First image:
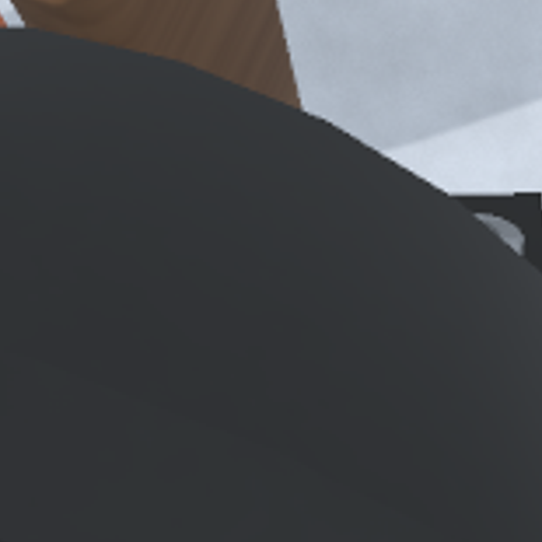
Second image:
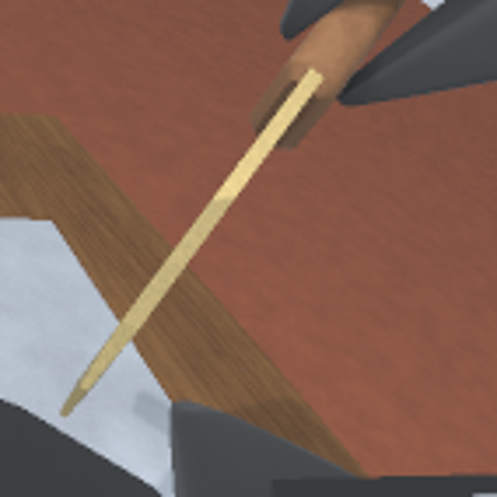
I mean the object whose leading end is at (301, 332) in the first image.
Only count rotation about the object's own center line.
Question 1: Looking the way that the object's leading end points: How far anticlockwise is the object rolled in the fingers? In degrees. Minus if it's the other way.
-20

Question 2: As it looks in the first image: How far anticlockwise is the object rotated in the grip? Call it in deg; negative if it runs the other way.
-20

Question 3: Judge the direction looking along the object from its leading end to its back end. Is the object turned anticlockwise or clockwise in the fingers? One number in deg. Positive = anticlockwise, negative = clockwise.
20

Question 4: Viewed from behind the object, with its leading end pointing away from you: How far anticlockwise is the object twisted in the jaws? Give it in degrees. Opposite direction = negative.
-20
